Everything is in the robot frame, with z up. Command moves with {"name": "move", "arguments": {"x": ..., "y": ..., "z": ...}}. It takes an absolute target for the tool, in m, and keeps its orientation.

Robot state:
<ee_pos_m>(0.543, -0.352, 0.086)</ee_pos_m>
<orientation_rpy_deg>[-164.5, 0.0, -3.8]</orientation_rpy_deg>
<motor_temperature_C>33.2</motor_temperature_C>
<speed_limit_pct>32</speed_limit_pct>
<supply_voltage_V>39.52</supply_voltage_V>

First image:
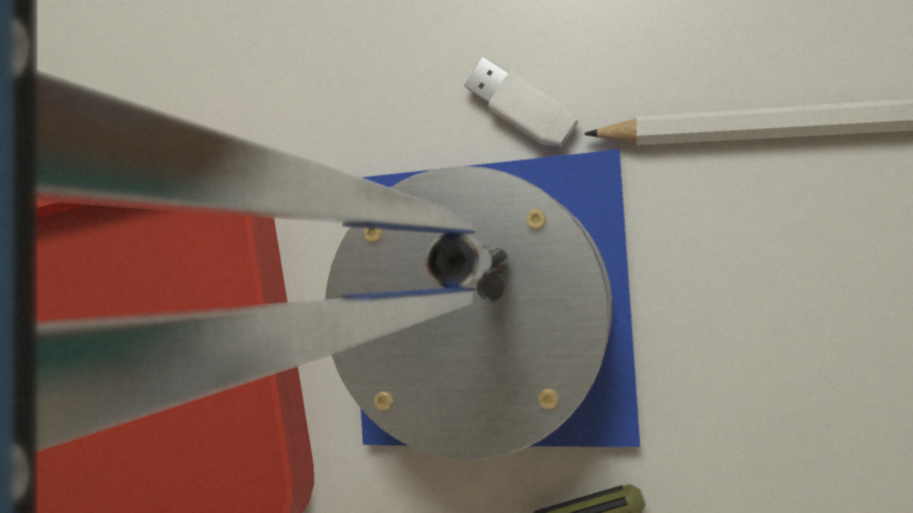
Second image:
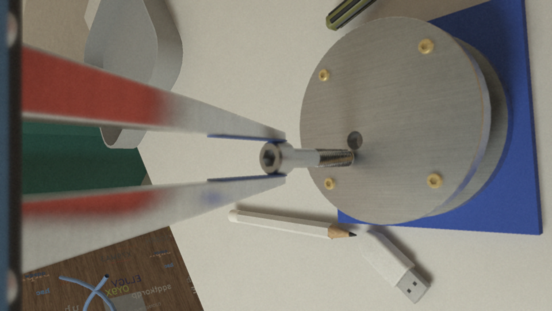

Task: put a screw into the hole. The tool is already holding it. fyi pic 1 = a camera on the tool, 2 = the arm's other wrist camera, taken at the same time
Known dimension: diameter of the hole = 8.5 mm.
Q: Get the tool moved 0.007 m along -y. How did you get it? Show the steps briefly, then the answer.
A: Now at (0.543, -0.352, 0.086)
Move by (0.000, -0.007, 0.000)
x: 0.543 + 0.000 = 0.543
y: -0.352 - 0.007 = -0.359
z: 0.086 + 0.000 = 0.086
=> {"name": "move", "arguments": {"x": 0.543, "y": -0.359, "z": 0.086}}
